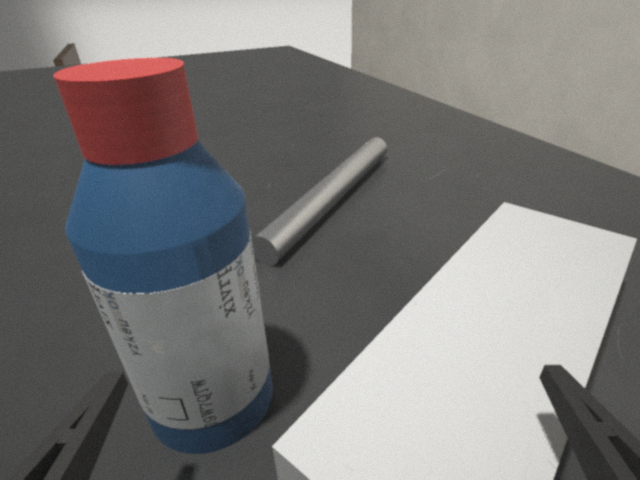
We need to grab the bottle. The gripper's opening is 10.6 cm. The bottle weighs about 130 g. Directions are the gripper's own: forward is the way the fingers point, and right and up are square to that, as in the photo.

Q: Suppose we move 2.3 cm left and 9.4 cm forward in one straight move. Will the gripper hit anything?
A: Yes.
